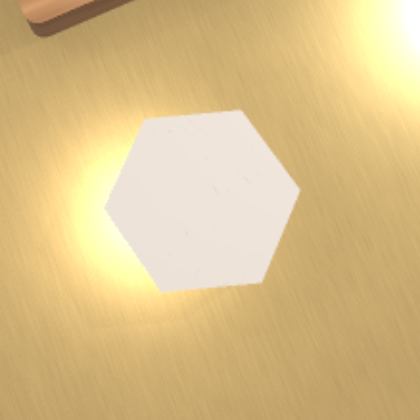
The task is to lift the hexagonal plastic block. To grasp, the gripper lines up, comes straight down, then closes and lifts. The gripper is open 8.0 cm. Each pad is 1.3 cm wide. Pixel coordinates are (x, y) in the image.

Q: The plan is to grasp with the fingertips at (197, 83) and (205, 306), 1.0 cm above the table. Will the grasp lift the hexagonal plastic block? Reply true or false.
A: true
